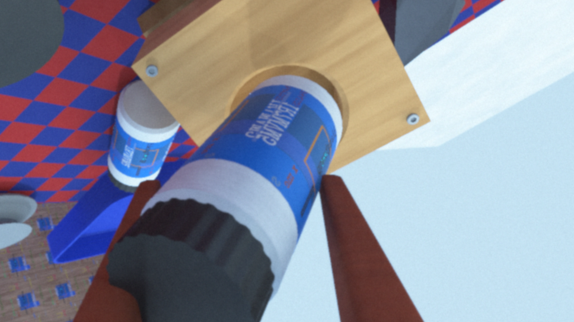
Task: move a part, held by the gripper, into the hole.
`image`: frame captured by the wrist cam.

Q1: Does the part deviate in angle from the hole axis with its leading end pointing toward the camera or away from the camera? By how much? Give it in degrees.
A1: Away, 7°
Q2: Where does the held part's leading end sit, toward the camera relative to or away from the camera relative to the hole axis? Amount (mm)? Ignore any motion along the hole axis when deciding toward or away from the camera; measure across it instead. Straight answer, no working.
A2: Toward, 7.4 mm
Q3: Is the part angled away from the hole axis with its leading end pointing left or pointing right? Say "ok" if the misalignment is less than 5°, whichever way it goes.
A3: Right
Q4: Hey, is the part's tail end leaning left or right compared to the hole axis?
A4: Left
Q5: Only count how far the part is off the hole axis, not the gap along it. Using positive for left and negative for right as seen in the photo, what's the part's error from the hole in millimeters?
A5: -2.3 mm
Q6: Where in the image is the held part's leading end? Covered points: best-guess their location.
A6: (292, 121)
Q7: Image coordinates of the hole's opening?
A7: (286, 121)
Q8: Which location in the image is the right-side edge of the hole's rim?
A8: (343, 107)
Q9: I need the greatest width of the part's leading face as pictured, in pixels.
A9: 88 px
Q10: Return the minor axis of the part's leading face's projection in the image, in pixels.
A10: 78 px
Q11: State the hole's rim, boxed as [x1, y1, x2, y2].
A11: [229, 67, 343, 168]
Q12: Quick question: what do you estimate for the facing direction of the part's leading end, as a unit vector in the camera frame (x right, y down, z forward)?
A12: [0.40, -0.49, 0.77]
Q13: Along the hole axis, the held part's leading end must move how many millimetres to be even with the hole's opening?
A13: 14.2 mm
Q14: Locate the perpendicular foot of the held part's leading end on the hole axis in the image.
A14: (290, 139)
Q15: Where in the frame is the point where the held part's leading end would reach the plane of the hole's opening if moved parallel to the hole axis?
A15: (287, 103)
